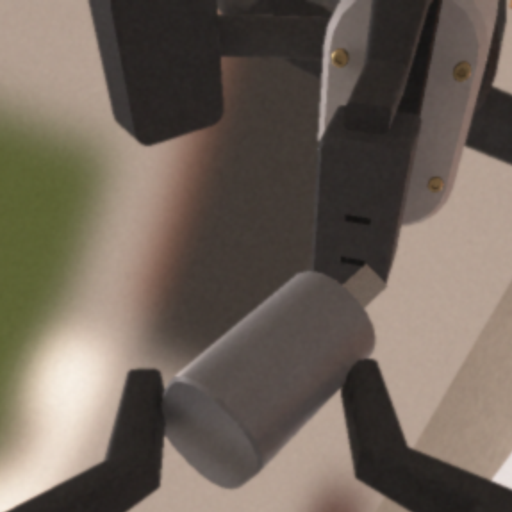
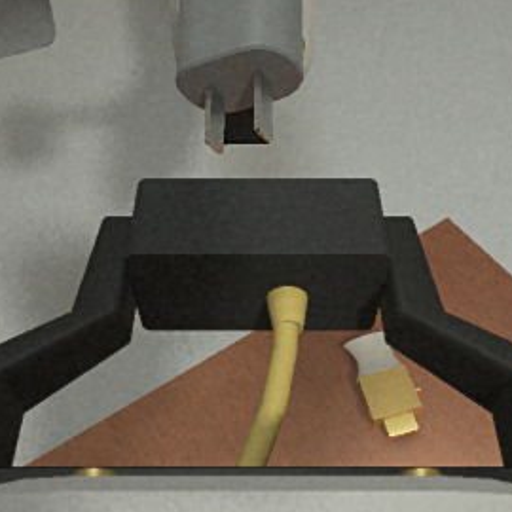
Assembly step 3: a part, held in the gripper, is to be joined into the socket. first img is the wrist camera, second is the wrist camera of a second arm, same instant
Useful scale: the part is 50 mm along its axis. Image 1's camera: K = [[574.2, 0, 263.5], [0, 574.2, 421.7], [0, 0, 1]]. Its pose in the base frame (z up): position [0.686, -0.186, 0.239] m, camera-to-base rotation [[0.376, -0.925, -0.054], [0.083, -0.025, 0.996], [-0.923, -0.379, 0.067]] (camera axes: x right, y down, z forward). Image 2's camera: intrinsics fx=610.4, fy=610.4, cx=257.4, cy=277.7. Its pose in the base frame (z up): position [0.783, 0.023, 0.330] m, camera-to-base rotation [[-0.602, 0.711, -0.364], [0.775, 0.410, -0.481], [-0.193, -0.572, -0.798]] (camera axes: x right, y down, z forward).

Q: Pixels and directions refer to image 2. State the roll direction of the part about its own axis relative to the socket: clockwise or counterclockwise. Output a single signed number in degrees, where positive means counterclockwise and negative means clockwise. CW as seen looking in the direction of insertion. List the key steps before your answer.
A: Across its tip, its midline runs from [211, 149] to [266, 135]
Matched to the socket, that would run from [206, 142] to [269, 142]
So it's rolled about 27° clockwise
=> -27
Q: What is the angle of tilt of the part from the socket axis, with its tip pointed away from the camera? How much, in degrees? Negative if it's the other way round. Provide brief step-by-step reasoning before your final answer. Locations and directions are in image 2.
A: Tip at [238, 142]
30 mm back along its center line: [239, 31]
If it were straight, that would be at [240, 66]
The difference has a component of 39.5 px toward the camera
At about 3.66 px/mm, that's 39.5 / 3.66 = 10.8 mm
Its tail end leans asin(10.8 / 30) = 21° that way, so its tip points away from the camera
=> +21
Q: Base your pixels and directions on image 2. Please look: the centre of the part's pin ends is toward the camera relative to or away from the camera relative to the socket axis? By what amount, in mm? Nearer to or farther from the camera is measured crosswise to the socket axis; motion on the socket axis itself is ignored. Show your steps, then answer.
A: Image 2: tip at [238, 142], socket at [284, 220]
Image 1: tip at [361, 292], socket at [354, 241]
Let g be the gap along the axis, d the offset away from image 2's camera, and s the offset to the right in image 2
s ≈ -9.3 mm
In image 2 it looks 17.9 mm out along the axis: 0.73 g - 0.68 d - 0.04 s = 17.9
In image 1 it looks 5.2 mm across the axis (right is positive): 0.98 d + 0.2 s = 5.2
Solving: g = 30.7 mm, d = 7.2 mm
=> Away, 7.2 mm
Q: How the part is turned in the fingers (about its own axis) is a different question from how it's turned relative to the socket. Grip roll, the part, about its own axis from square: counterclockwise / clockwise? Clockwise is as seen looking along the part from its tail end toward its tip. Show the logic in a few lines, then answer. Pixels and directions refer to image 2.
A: Across its tip, its midline runs from [211, 149] to [266, 135]
Square in the fingers, that would run from [206, 142] to [269, 142]
So it's rolled about 26° clockwise
=> Clockwise
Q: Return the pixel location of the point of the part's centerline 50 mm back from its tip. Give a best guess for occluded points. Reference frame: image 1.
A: [204, 439]
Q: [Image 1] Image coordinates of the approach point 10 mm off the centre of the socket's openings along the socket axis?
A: [346, 264]
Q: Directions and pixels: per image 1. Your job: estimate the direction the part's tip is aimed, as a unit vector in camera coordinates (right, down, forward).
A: [0.63, -0.62, 0.46]
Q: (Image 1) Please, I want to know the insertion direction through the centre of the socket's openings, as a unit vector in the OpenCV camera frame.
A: [0.31, -0.76, 0.58]
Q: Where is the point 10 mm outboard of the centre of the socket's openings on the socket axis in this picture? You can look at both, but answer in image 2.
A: [282, 183]
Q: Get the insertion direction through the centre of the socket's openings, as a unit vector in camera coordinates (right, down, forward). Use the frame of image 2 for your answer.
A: [0.00, 0.79, -0.61]
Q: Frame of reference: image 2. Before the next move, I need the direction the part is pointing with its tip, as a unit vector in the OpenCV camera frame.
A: [0.00, 0.96, -0.29]
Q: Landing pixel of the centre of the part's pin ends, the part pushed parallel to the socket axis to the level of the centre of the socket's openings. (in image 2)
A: [235, 246]
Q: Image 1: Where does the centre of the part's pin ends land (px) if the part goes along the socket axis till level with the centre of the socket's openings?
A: [387, 214]
